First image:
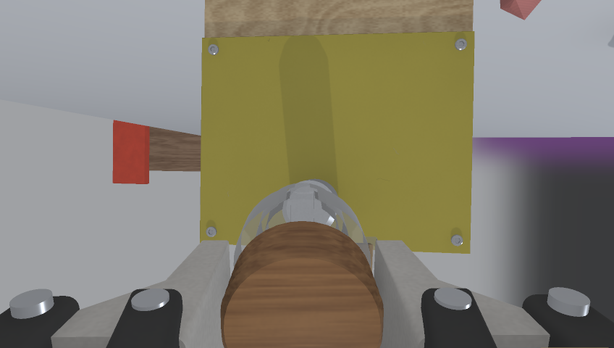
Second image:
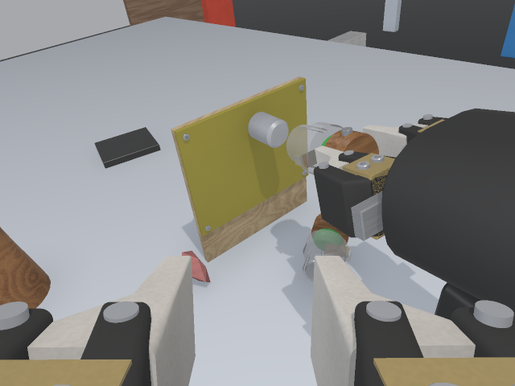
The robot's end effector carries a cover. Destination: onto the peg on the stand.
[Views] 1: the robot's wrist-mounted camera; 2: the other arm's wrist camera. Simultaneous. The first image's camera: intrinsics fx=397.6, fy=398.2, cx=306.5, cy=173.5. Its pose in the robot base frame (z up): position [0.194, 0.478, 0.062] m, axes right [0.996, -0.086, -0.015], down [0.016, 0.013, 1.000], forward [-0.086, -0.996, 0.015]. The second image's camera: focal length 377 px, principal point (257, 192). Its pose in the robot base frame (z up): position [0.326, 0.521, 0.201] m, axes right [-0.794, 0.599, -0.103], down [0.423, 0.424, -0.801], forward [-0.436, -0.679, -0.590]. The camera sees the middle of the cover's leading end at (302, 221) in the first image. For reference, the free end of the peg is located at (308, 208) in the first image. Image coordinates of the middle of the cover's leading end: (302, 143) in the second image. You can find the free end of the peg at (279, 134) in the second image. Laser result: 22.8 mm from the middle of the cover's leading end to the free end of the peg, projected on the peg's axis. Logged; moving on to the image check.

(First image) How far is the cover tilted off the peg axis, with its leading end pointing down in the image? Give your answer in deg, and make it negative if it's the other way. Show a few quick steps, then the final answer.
Leading end at (302, 221)
50 mm back along its center line: (302, 317)
If it were straight, that would be at (266, 258)
The difference has a component of 60.2 px down in the image
At about 5.49 px/mm, that's 60.2 / 5.49 = 11.0 mm
Its back end leans asin(11.0 / 50) = 13° that way, so its leading end points up in the image
Final answer: -13
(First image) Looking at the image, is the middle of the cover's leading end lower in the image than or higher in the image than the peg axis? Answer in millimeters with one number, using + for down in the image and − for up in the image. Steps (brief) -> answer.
Leading end at (302, 221), peg at (308, 208)
Gap along the axis ≈ 22.8 mm
Pushed straight on, it lands at (310, 213)
Its miss has a component of 5.1 px down in the image
Scale that way ≈ 2.76 px/mm
Offset = 5.1 / 2.76 = 1.8 mm
Final answer: 1.8
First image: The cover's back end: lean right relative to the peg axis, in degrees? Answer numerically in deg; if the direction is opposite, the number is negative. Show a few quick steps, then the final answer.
Leading end at (302, 221)
50 mm back along its center line: (302, 317)
If it were straight, that would be at (266, 258)
The difference has a component of 34.0 px right
At about 5.43 px/mm, that's 34.0 / 5.43 = 6.3 mm
Its back end leans asin(6.3 / 50) = 7° that way, so its leading end points left
Final answer: 7
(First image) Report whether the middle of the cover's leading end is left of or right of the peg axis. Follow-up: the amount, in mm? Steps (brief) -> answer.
Leading end at (302, 221), peg at (308, 208)
Gap along the axis ≈ 22.8 mm
Pushed straight on, it lands at (310, 213)
Its miss has a component of 1.8 px right
Scale that way ≈ 2.74 px/mm
Offset = 1.8 / 2.74 = 0.7 mm
Final answer: right, 0.7 mm
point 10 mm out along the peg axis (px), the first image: (305, 211)
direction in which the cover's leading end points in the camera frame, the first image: [-0.01, -0.23, 0.97]
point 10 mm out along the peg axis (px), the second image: (289, 139)
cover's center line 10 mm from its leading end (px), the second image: (311, 146)
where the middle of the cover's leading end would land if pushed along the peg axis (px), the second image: (278, 133)
